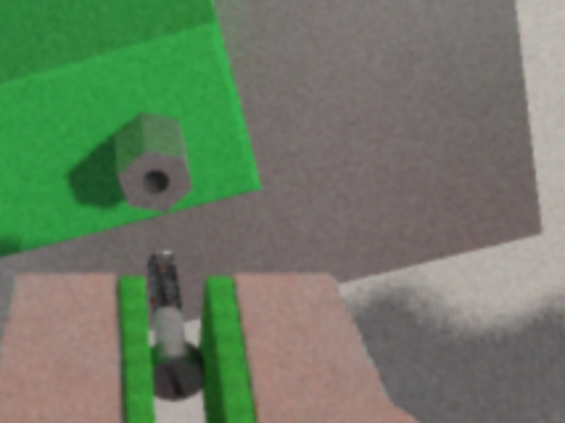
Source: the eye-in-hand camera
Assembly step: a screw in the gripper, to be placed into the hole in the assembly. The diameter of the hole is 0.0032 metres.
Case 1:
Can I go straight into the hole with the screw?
Yes. It's lined up and straight, so push it straight in.
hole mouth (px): [155, 182]
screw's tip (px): [161, 261]
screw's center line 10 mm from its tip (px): [168, 324]
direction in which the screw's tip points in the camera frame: [0.00, -0.58, 0.82]
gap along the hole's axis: 15 mm
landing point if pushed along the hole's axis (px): [152, 179]
